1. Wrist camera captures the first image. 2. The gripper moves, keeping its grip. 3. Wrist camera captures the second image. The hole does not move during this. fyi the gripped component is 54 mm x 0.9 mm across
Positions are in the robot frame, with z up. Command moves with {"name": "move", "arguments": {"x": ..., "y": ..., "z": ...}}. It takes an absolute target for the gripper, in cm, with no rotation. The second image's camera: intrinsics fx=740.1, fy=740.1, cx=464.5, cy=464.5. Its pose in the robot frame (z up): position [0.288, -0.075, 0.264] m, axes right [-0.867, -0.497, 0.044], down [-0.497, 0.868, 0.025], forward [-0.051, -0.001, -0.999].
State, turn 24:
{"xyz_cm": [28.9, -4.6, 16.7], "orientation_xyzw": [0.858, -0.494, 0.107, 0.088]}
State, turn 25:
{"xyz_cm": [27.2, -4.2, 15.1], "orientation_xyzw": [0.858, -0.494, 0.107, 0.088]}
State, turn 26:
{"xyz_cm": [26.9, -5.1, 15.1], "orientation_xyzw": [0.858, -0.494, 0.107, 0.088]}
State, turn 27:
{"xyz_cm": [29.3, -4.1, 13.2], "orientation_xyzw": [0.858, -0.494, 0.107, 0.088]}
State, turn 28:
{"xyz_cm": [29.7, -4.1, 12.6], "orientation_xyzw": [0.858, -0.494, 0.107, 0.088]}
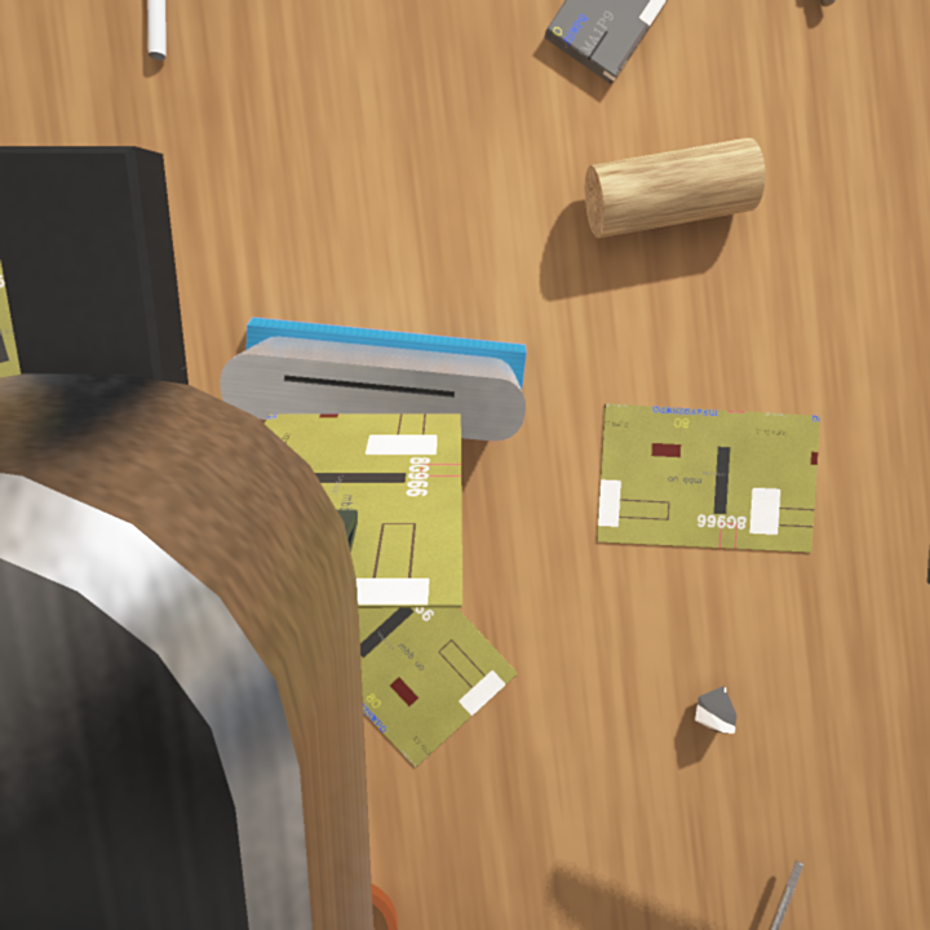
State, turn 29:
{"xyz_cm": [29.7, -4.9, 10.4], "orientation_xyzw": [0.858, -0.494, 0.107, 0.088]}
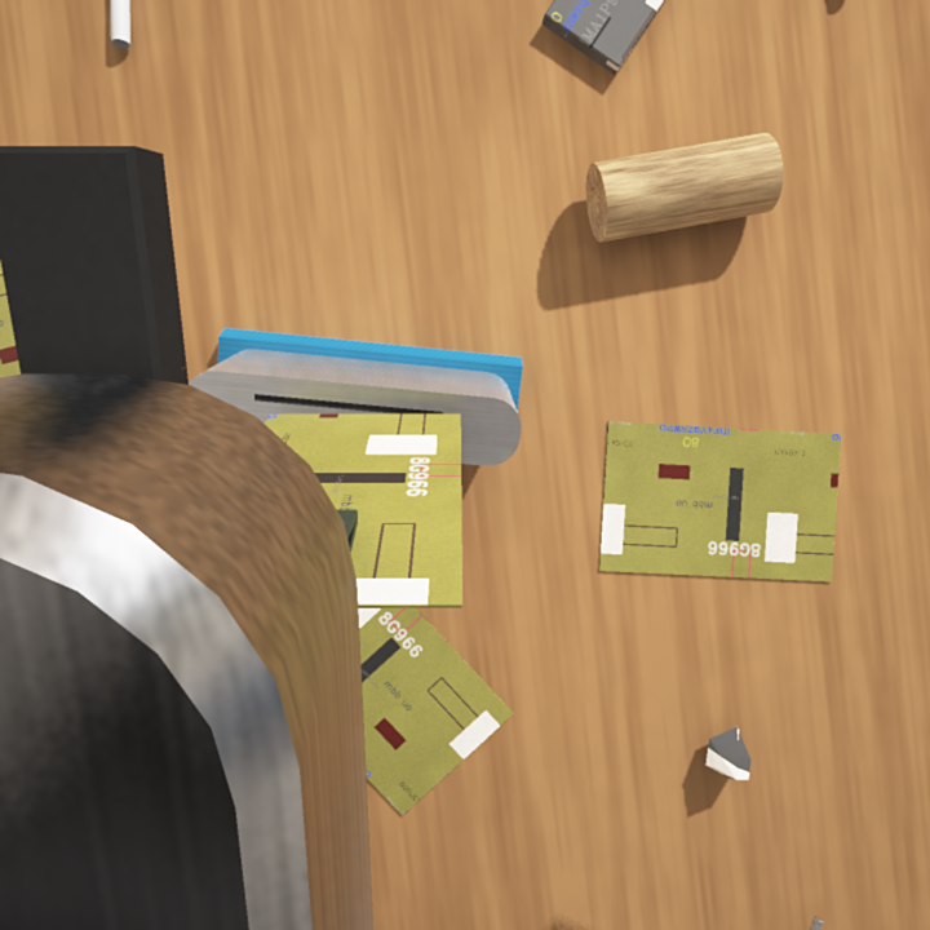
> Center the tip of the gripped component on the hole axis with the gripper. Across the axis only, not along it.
{"name": "move", "arguments": {"x": 30.2, "y": -4.7, "z": 10.4}}
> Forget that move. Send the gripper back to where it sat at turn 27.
{"name": "move", "arguments": {"x": 29.3, "y": -4.1, "z": 13.2}}
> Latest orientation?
[0.858, -0.494, 0.107, 0.088]
